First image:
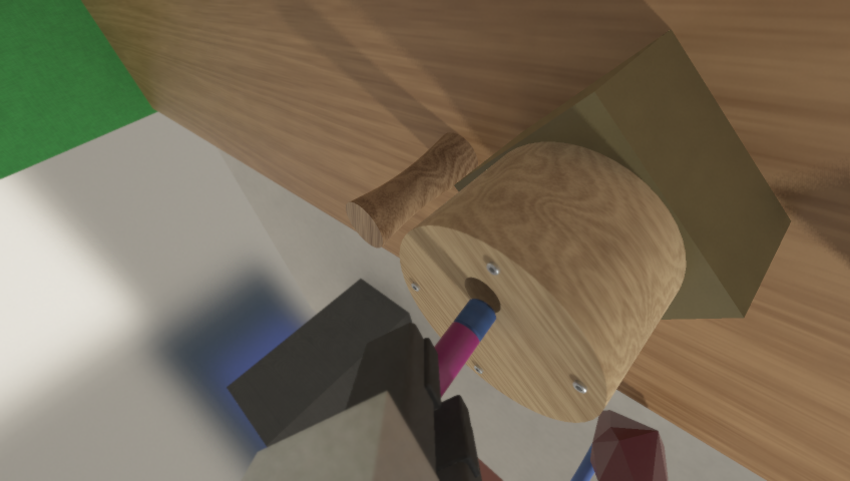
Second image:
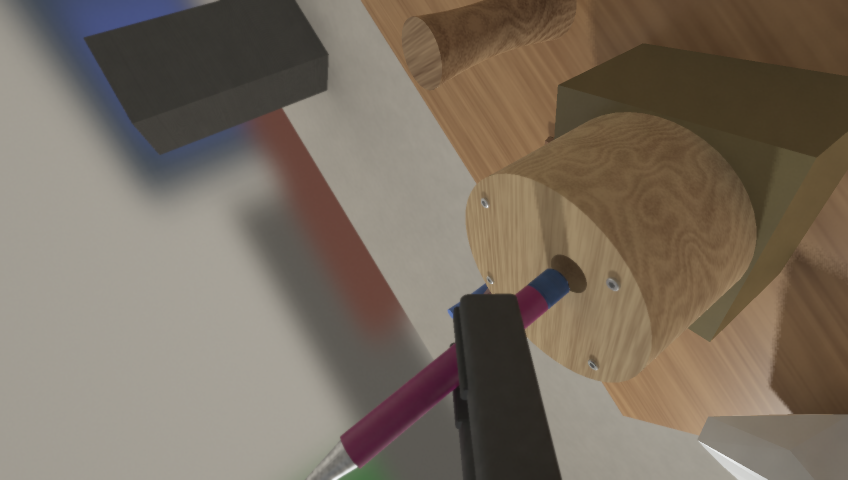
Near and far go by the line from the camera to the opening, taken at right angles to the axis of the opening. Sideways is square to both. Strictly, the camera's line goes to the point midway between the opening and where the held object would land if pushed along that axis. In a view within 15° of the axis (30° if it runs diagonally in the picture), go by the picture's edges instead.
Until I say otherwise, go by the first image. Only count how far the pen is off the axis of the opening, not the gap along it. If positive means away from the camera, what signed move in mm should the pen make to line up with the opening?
-4.1 mm

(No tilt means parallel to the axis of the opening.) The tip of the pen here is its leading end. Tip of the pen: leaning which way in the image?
Left

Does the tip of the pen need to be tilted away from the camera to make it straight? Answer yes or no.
yes

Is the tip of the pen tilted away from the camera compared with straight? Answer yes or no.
no

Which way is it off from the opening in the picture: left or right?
Right
